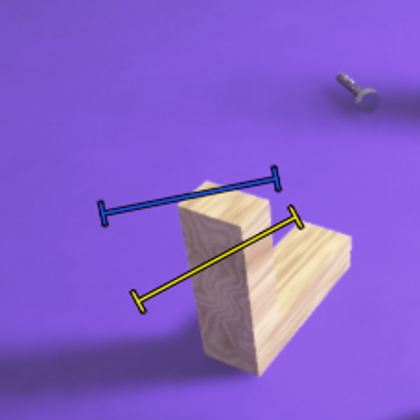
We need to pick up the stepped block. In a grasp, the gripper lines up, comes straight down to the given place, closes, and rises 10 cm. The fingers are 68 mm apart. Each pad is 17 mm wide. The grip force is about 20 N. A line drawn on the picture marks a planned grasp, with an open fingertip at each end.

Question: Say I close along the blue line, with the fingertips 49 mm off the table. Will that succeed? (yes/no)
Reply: no
